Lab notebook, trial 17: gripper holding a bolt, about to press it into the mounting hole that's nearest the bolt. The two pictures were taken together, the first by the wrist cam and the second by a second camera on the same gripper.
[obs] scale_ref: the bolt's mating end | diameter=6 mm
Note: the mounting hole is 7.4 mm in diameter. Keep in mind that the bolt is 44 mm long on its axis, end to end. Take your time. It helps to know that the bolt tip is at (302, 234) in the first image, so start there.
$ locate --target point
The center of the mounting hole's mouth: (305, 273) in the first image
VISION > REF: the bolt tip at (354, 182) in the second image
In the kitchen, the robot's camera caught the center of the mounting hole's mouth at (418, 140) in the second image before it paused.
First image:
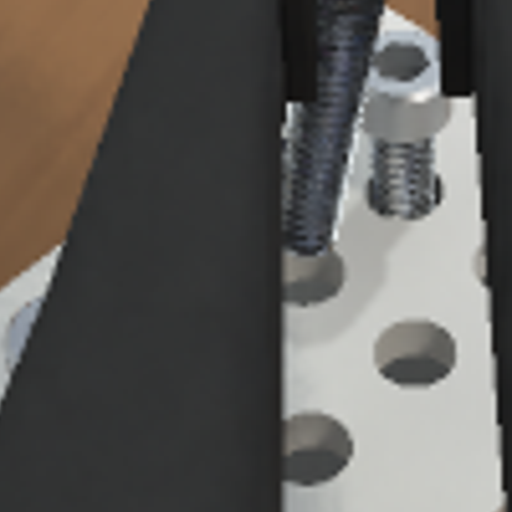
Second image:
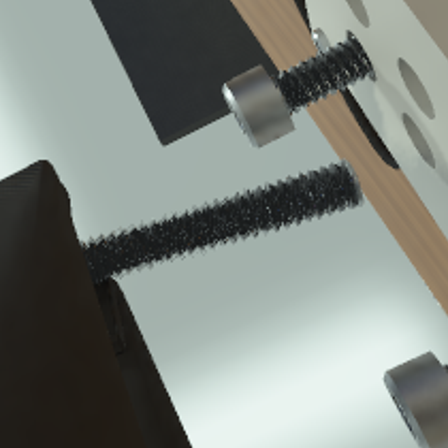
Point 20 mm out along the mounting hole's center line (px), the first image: (294, 121)
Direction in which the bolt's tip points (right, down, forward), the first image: [-0.14, 0.73, 0.66]
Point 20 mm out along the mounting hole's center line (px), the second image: (263, 215)
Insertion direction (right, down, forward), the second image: [0.88, -0.46, -0.12]
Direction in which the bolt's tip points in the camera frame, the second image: [0.95, -0.30, -0.08]
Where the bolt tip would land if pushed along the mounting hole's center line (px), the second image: (427, 146)
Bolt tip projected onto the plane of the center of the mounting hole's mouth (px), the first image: (307, 301)

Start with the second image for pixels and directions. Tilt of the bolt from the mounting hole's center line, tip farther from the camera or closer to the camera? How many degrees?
Farther, 4 degrees

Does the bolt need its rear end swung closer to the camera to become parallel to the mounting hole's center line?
No

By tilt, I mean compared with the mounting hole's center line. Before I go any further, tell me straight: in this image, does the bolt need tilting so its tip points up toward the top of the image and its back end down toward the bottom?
Yes

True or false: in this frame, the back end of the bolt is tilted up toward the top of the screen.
True

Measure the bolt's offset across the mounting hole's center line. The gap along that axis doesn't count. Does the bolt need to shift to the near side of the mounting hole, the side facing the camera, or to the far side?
far

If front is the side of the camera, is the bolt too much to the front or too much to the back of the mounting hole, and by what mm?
Too much to the front, 2.9 mm.
